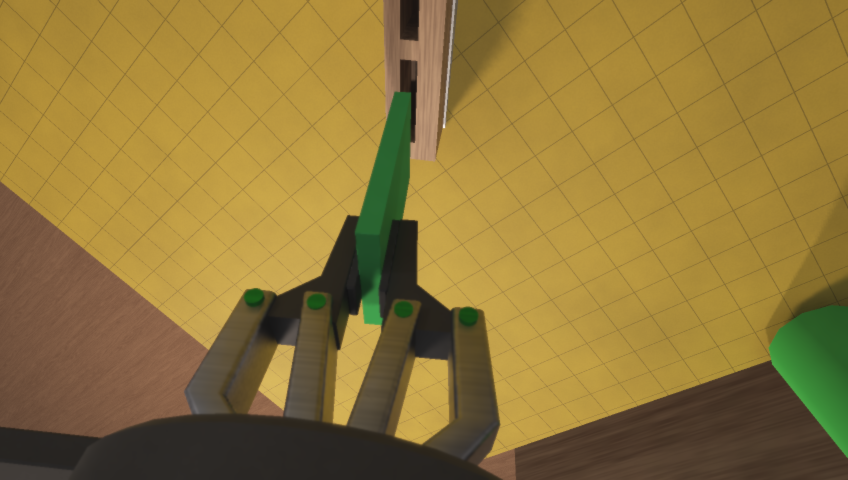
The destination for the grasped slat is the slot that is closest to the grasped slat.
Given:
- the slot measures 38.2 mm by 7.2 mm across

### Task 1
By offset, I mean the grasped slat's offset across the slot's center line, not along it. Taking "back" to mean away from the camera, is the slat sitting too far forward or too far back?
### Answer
too far forward
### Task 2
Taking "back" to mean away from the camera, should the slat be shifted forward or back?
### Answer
back
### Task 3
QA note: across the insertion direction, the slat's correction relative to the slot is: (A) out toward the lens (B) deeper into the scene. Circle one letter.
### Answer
B
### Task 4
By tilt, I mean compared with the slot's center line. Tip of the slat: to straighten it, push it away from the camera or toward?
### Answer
Toward
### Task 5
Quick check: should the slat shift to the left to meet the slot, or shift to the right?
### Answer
It should shift to the left.
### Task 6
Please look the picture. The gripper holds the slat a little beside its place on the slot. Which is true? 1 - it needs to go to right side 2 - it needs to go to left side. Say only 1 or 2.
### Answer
2
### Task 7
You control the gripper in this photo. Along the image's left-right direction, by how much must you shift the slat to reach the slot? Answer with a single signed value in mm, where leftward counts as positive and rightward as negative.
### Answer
+2 mm
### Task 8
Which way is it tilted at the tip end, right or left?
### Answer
left
